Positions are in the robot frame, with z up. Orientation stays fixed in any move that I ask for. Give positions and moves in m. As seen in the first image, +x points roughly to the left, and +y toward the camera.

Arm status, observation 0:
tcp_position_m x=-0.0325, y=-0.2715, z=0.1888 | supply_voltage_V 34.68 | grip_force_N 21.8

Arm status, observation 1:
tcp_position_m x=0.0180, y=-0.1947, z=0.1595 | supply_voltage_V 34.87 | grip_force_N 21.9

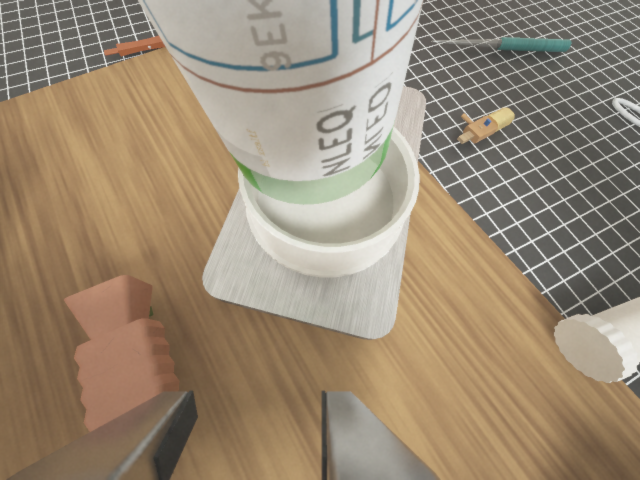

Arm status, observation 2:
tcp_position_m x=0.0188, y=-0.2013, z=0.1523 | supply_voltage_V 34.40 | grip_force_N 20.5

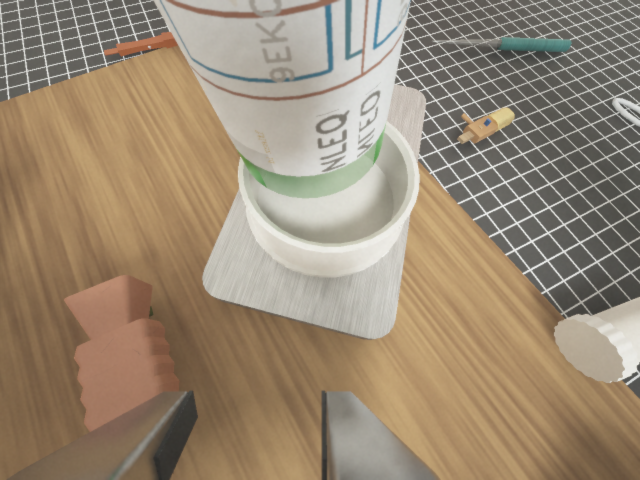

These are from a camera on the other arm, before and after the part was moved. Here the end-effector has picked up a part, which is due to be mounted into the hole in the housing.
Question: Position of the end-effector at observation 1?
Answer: x=0.0180, y=-0.1947, z=0.1595
